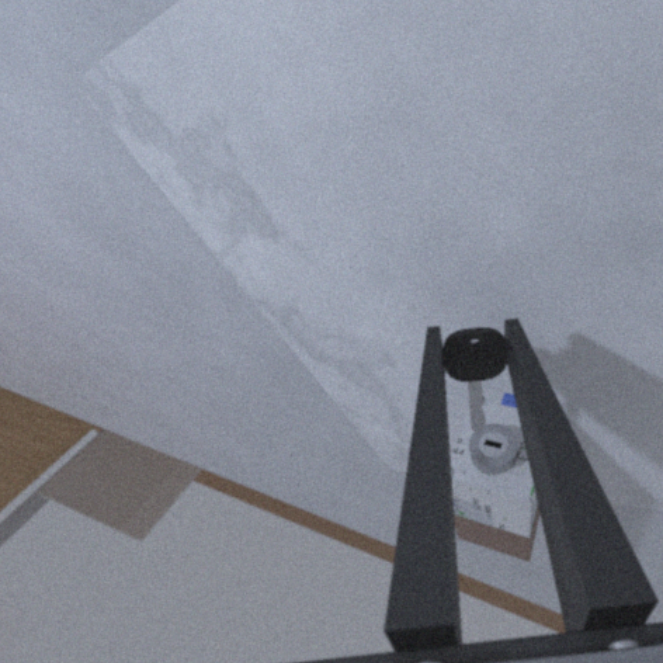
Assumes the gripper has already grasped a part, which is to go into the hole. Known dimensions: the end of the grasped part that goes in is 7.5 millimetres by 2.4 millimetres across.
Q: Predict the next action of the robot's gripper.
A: Swing the part's back end 2 deg to the left and 5 deg toward the viewer, pivoting on its tip. Twist it 24 deg clockwise, as seen from its back end. Shift the part 5.5 mm to the right and 1.6 mm toward the viewer. Then push it straight in.
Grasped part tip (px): [479, 430]
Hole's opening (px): [493, 444]
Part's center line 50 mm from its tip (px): [474, 346]
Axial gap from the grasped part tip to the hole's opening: 10.0 mm
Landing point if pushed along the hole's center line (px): [481, 442]
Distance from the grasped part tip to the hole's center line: 5.8 mm
